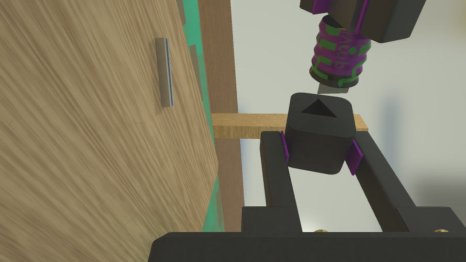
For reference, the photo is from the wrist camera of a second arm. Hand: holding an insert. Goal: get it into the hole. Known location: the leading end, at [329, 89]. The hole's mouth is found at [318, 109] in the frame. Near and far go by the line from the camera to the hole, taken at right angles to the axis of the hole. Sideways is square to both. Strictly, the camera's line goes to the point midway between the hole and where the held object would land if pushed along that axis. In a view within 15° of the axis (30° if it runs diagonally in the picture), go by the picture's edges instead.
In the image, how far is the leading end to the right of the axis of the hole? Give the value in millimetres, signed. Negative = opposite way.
2.2

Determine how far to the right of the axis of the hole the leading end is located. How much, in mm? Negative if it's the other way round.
2.2

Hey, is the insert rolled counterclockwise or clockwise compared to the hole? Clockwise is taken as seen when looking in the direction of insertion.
counterclockwise

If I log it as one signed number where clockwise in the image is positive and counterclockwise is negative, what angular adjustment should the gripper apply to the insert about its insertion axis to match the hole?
16.8°

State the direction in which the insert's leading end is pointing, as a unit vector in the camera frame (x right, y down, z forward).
[0.00, 0.76, 0.65]

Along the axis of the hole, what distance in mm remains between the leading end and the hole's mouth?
11.7 mm

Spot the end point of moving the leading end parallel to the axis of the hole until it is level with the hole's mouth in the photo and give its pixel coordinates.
[323, 109]

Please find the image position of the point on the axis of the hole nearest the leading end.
[324, 88]

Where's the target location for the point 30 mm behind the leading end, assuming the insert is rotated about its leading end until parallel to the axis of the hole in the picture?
[347, 22]
